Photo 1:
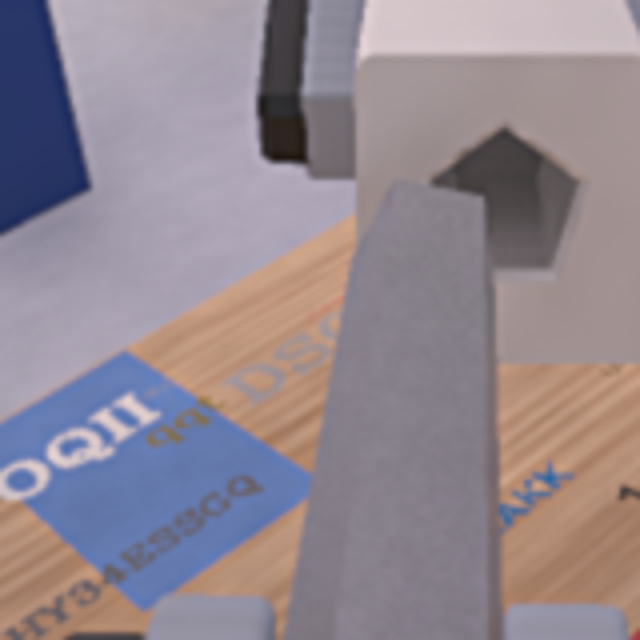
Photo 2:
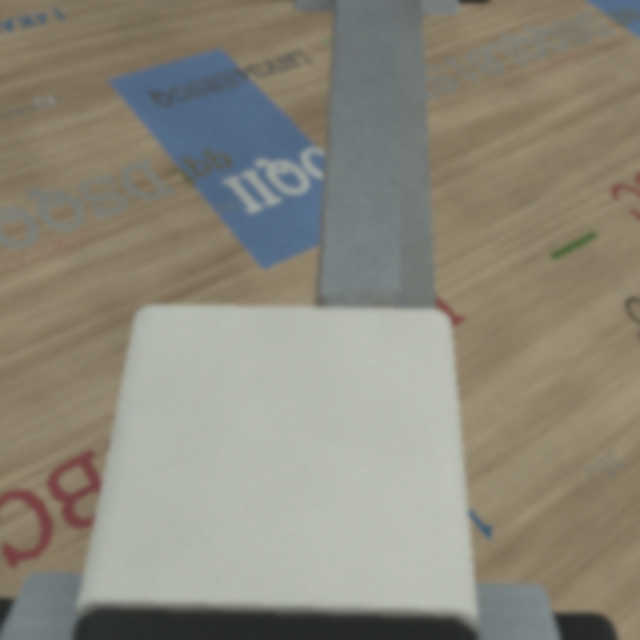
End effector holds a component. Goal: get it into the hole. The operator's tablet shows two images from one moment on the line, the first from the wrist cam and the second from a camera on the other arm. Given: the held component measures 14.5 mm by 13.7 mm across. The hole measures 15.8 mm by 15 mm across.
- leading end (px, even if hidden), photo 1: (428, 245)
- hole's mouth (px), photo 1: (505, 208)
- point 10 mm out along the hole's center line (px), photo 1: (509, 249)
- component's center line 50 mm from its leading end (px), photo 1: (406, 540)
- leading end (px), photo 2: (370, 335)
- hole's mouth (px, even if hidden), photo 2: (295, 410)
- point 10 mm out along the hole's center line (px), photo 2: (299, 327)
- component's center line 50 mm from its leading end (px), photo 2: (374, 44)
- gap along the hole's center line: 9.1 mm
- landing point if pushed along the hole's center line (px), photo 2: (371, 411)
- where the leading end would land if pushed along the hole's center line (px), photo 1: (428, 208)
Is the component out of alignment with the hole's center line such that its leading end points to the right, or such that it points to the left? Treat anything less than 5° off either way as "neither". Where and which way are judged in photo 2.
neither
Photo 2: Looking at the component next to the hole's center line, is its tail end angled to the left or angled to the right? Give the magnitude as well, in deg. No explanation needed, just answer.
right, 1°
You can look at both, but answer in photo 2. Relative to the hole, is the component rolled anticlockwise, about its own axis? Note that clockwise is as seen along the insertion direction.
yes
